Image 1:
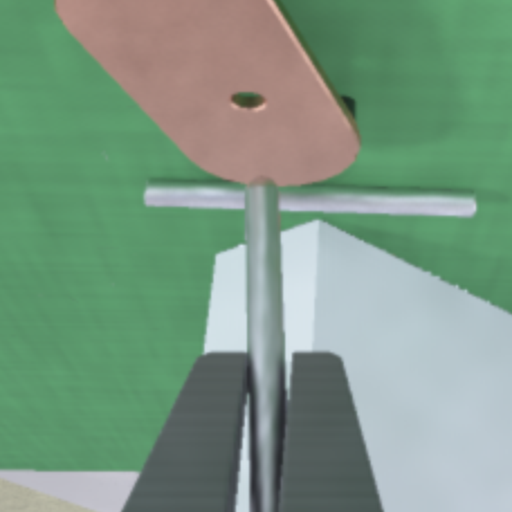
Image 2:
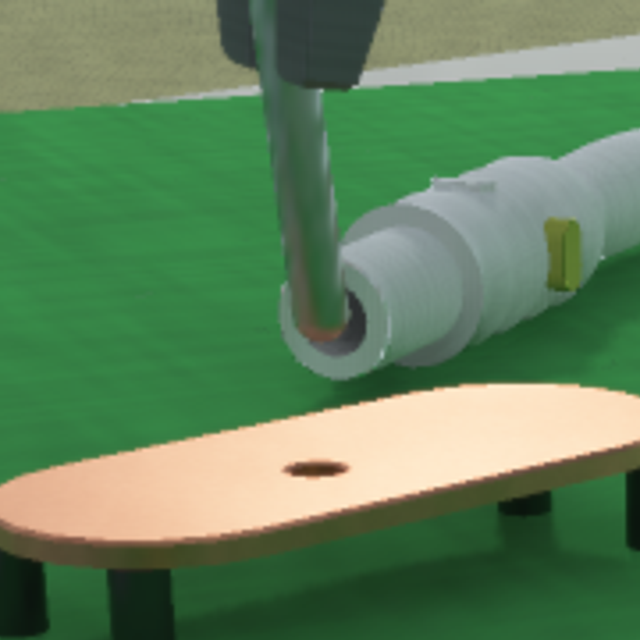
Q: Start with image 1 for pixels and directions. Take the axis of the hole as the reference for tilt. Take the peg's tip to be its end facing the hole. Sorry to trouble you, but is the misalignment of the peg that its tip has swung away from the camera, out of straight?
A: No
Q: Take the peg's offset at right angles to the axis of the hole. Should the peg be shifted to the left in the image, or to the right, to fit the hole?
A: It should be shifted to the left.
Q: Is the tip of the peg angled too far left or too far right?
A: Too far left
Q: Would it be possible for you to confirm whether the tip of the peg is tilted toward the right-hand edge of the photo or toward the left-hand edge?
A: It is tilted toward the left-hand edge.
